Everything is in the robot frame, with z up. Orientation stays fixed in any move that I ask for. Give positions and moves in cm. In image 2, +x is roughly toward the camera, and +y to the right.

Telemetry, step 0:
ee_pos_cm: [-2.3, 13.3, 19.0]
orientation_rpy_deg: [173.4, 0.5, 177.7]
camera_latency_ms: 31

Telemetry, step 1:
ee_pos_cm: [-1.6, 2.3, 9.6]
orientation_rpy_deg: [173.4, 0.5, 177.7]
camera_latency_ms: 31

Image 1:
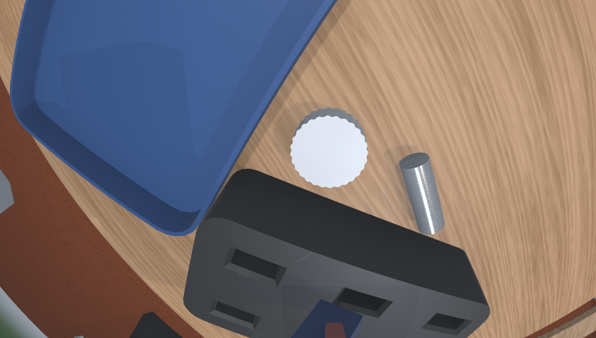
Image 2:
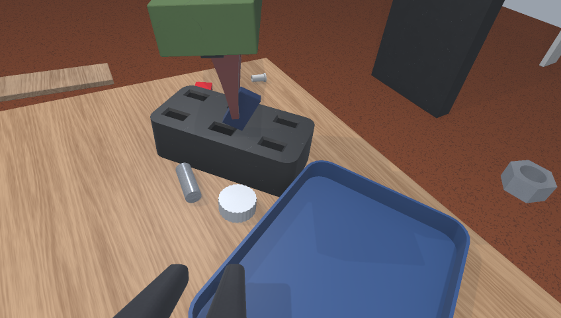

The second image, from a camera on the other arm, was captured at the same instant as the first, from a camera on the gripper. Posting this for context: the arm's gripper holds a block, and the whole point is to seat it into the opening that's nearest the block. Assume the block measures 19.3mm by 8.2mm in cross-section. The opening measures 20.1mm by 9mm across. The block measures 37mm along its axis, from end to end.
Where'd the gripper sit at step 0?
[-2.3, 13.3, 19.0]
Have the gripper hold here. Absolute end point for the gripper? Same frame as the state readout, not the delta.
[-1.6, 2.3, 9.6]
